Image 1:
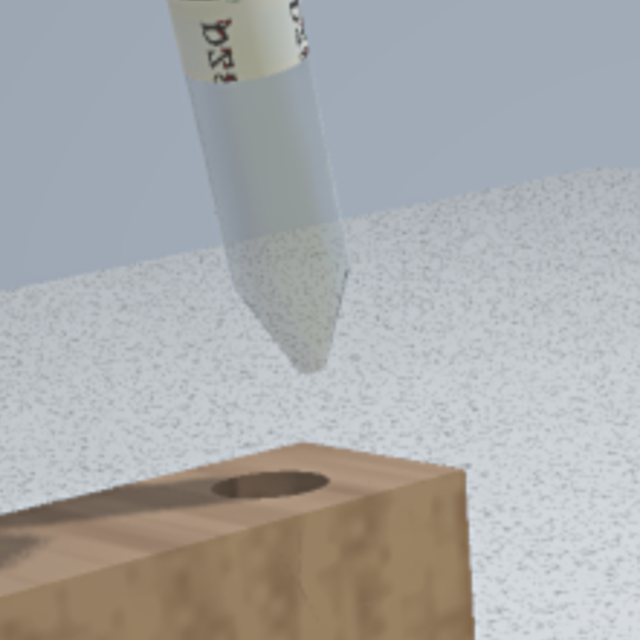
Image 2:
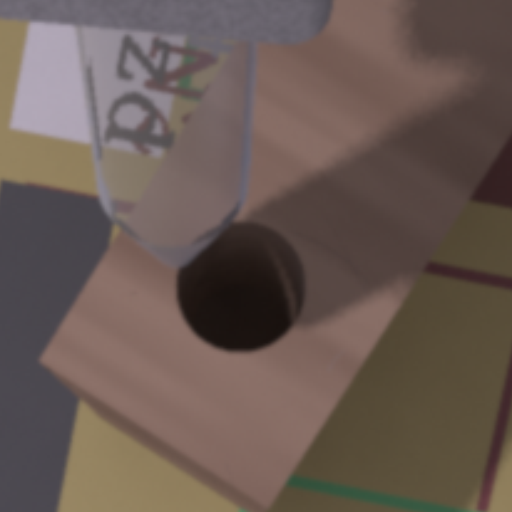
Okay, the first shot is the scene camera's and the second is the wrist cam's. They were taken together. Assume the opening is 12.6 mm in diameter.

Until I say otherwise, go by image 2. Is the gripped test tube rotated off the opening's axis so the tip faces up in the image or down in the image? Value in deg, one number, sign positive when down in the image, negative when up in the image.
18.2
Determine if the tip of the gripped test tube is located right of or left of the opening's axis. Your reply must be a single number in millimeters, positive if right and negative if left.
-5.7
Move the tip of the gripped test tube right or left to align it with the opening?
right
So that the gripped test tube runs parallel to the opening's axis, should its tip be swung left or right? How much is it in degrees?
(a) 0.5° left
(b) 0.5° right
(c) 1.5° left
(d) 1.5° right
d
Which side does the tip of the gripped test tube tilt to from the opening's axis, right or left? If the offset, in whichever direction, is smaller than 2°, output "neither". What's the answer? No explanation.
neither
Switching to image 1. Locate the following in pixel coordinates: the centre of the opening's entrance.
[270, 484]
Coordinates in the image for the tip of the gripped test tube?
[311, 367]
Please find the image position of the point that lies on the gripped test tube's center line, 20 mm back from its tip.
[274, 192]
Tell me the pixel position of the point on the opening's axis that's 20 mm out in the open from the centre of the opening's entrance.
[255, 299]
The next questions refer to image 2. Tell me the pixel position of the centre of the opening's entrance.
[240, 287]
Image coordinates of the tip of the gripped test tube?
[175, 252]
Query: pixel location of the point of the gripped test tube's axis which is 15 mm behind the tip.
[171, 145]
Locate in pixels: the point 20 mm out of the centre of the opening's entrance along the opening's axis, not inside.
[241, 237]
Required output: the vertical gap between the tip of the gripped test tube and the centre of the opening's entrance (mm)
12.8
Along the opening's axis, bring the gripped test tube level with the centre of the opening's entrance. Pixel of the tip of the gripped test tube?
[182, 282]
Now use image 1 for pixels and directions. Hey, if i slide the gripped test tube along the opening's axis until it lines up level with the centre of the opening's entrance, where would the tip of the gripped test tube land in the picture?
[320, 485]
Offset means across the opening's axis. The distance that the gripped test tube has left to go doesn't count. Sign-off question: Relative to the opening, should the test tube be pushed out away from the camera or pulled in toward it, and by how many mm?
Out away from the camera, 2.2 mm
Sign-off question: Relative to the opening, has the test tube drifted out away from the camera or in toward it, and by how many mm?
In toward the camera, 2.2 mm
